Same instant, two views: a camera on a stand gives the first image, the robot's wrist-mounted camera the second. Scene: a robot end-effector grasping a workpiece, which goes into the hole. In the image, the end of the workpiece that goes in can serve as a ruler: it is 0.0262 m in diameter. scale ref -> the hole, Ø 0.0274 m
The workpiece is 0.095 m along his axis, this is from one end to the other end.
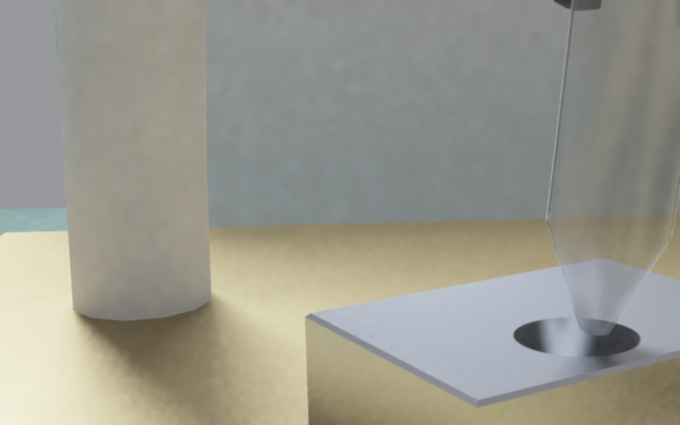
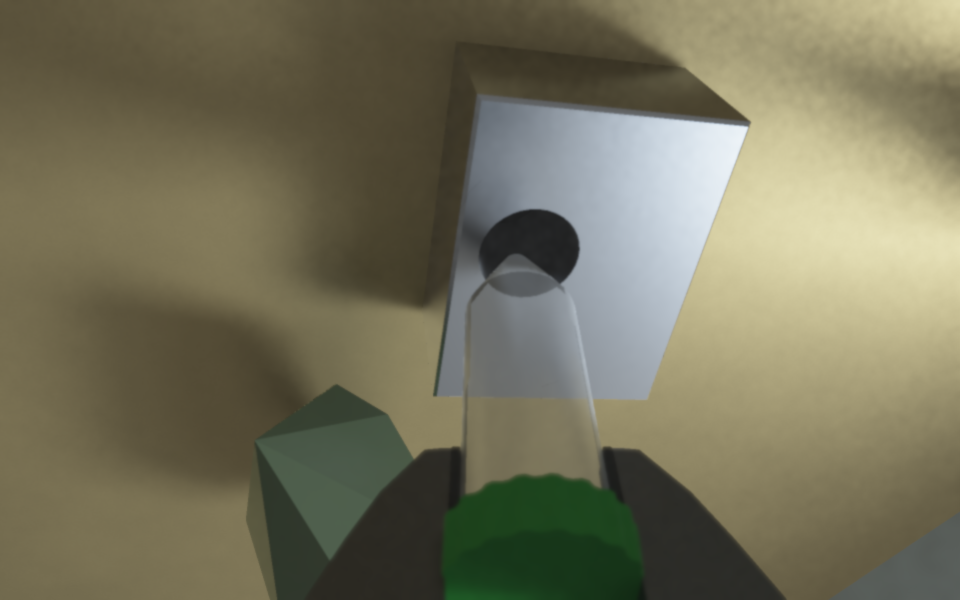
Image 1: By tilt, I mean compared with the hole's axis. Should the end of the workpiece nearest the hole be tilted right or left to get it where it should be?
right

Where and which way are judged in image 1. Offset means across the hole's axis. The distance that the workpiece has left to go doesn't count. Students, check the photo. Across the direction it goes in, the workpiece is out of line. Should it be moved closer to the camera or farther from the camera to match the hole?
Farther

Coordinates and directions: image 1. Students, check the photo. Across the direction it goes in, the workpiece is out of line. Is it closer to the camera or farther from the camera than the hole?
Closer

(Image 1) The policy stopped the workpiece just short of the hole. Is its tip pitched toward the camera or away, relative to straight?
Its tip is pitched away from the camera.

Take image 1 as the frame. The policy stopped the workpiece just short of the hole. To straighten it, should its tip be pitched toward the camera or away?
Its tip should be pitched toward the camera.
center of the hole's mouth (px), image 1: (576, 336)
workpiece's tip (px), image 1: (594, 329)
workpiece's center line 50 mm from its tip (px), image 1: (625, 103)
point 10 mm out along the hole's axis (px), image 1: (577, 292)
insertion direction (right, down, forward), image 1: [0.03, 0.98, 0.21]
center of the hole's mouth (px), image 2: (529, 254)
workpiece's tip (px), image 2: (516, 264)
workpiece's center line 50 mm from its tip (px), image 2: (526, 394)
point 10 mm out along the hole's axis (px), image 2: (537, 275)
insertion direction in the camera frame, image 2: [-0.14, -0.57, 0.81]
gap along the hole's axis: 2.3 mm
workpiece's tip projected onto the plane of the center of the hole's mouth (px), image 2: (514, 260)
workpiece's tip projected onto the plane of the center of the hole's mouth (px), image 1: (594, 339)
